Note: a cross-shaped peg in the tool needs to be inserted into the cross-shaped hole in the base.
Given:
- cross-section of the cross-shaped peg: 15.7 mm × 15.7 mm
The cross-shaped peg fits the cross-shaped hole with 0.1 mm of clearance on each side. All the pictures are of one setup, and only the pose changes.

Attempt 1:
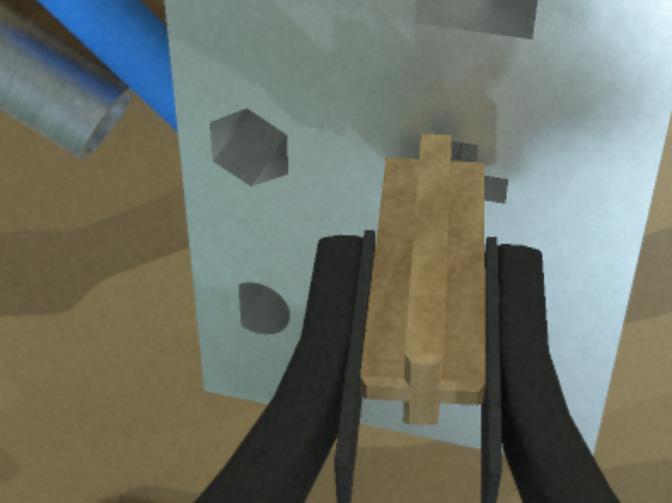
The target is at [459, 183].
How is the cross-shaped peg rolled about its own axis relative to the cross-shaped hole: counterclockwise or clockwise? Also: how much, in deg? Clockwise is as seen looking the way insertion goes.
0 degrees

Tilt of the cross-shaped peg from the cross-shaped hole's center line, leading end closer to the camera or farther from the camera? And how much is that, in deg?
Closer, 8 degrees

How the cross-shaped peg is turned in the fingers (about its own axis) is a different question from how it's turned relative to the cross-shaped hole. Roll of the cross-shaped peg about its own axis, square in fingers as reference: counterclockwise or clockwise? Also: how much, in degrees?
0 degrees

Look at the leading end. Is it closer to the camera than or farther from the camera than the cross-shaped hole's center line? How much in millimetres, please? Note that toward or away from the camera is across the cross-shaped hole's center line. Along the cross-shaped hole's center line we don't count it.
Closer, 2.7 mm
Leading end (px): [434, 167]
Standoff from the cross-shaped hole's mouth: 1.7 mm

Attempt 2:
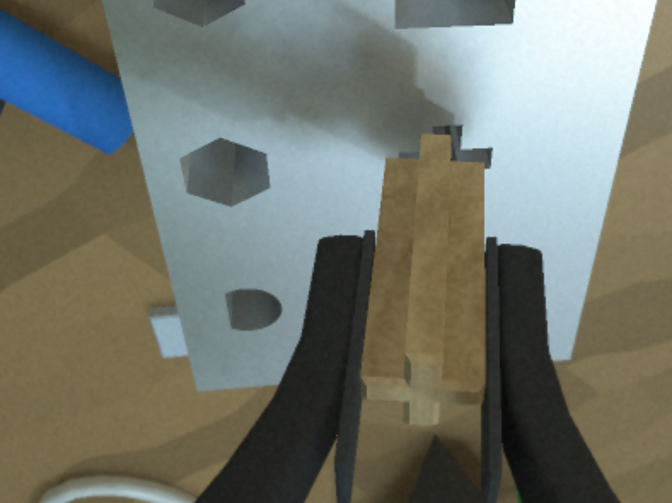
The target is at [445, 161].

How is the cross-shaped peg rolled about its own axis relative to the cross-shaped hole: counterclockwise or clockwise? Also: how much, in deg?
0 degrees

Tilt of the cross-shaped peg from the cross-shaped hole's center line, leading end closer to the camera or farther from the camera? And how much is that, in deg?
Farther, 1 degree

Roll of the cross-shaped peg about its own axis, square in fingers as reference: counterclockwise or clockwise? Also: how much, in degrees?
0 degrees

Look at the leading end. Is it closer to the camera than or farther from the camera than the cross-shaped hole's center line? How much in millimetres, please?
Closer, 4.5 mm
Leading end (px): [434, 167]
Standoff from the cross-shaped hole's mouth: 5.5 mm

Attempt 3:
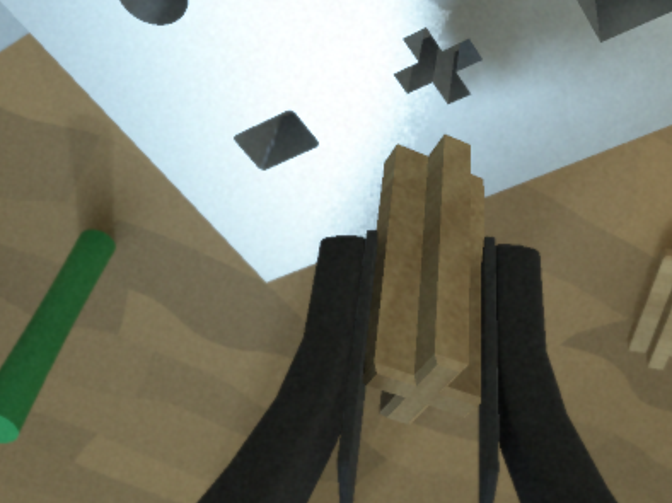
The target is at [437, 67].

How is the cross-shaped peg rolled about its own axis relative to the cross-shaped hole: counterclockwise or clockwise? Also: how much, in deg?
Counterclockwise, 31 degrees

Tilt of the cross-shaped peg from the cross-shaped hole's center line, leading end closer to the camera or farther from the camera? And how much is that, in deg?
Closer, 4 degrees

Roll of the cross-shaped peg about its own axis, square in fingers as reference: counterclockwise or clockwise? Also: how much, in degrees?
Clockwise, 26 degrees

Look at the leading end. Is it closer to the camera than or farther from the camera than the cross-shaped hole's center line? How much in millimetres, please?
Farther, 4.6 mm
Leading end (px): [434, 167]
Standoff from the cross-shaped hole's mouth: 22.5 mm

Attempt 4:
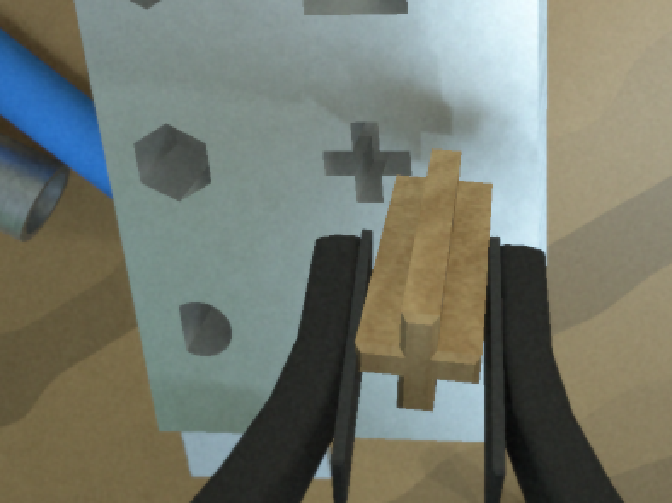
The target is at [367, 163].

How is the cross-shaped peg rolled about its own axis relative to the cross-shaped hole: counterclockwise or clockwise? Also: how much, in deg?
Clockwise, 6 degrees

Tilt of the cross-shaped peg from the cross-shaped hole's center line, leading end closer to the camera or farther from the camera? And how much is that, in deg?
Closer, 6 degrees

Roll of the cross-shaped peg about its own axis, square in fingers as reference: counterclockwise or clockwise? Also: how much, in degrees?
0 degrees

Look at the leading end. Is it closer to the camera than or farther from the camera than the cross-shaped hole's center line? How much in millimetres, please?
Closer, 6.1 mm
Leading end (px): [444, 188]
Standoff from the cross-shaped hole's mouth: 13.3 mm

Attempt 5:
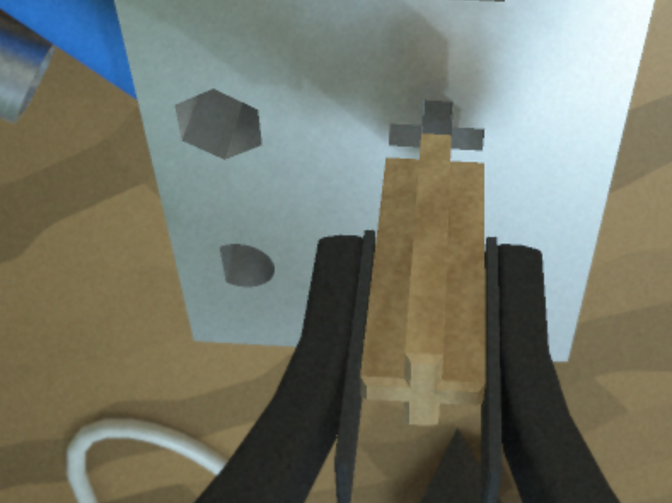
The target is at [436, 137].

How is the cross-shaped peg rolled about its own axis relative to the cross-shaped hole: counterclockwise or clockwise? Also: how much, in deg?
0 degrees

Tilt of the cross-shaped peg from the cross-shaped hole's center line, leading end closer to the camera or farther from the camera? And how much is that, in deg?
0 degrees

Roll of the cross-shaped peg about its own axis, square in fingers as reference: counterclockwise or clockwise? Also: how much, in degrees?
0 degrees

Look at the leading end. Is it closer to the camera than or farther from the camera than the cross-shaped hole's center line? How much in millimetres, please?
0.0 mm
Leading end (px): [434, 167]
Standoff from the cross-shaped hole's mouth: 7.2 mm

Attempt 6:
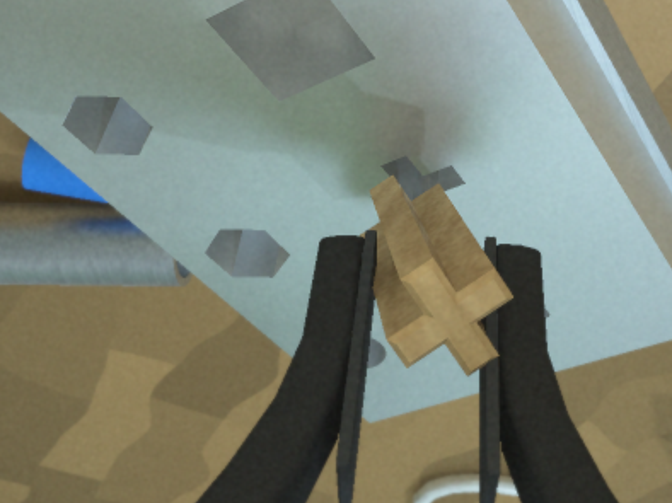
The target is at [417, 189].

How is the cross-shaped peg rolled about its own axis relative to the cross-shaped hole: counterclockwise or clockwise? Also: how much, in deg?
0 degrees

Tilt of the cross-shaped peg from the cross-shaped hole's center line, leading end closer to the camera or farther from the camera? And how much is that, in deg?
Farther, 32 degrees

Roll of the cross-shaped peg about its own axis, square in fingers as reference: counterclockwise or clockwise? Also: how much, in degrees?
Counterclockwise, 35 degrees

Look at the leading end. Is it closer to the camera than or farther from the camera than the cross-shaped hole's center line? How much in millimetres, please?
Farther, 0.9 mm
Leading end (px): [405, 218]
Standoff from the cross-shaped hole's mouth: 5.9 mm

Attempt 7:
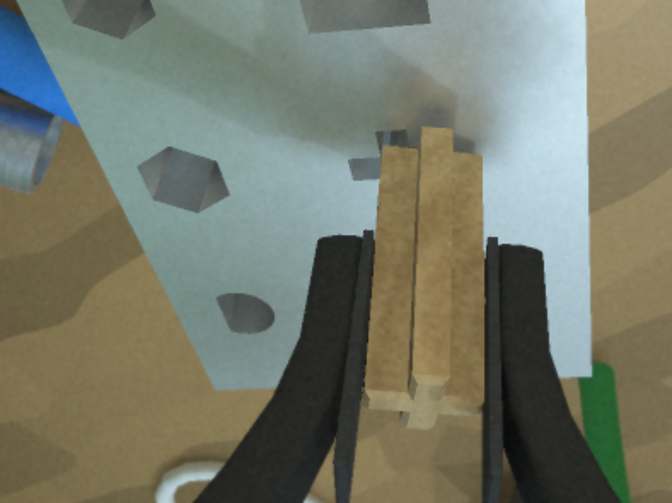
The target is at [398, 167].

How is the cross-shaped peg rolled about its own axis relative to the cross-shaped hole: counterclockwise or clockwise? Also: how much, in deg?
Clockwise, 15 degrees

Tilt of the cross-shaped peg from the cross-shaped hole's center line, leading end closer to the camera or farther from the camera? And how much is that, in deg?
Closer, 8 degrees

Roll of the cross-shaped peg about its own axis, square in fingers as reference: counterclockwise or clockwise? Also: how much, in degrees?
Clockwise, 5 degrees

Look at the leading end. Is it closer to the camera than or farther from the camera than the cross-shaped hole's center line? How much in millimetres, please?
Closer, 4.3 mm
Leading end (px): [431, 155]
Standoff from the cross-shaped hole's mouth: 1.2 mm

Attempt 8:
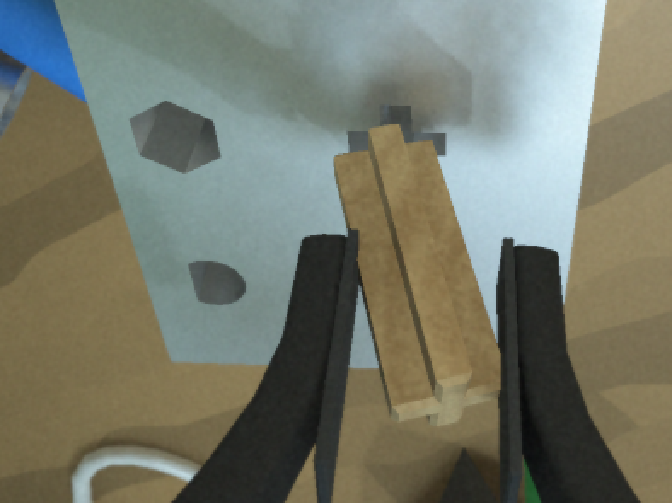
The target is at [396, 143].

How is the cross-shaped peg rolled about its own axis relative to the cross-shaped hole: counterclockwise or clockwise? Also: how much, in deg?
Clockwise, 3 degrees

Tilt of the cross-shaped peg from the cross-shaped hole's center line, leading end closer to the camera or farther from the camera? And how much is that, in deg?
Closer, 11 degrees

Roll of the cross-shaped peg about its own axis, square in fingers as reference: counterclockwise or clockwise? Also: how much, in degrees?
Clockwise, 2 degrees

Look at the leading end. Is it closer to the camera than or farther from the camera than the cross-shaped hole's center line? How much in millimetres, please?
Closer, 1.7 mm
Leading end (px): [381, 152]
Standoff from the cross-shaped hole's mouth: 4.6 mm
